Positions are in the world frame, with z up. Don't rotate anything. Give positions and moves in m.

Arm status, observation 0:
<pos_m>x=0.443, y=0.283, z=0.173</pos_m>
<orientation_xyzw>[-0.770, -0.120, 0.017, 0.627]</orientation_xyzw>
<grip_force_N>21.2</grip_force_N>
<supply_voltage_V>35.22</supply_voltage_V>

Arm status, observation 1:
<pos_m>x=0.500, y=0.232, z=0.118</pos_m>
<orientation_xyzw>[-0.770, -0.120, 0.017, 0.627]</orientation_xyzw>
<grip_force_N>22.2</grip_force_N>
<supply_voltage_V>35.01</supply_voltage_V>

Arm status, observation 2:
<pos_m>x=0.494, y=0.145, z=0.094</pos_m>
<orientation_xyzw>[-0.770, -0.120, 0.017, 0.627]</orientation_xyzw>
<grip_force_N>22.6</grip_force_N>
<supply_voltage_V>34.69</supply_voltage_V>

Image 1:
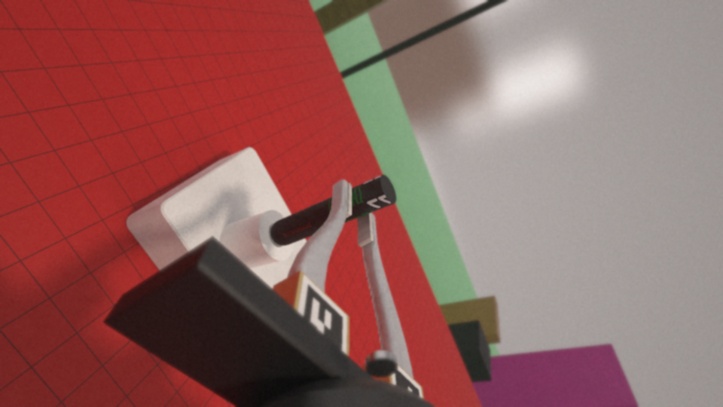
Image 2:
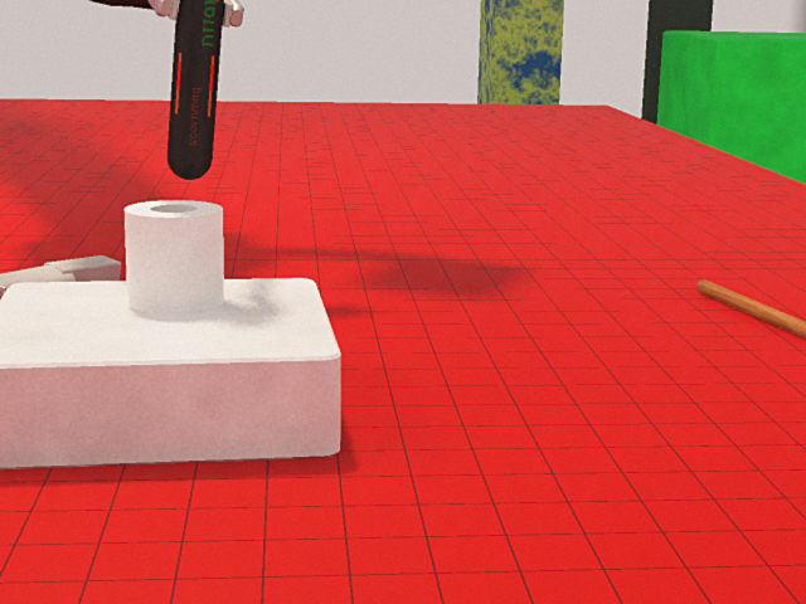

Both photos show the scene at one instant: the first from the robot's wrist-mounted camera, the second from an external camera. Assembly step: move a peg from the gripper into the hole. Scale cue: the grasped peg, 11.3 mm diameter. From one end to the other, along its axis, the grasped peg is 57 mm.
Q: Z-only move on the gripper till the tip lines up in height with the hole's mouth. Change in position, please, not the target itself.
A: x=0.000, y=0.000, z=-0.006
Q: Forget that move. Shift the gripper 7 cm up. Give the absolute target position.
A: x=0.494, y=0.145, z=0.164
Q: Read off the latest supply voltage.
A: 34.69 V
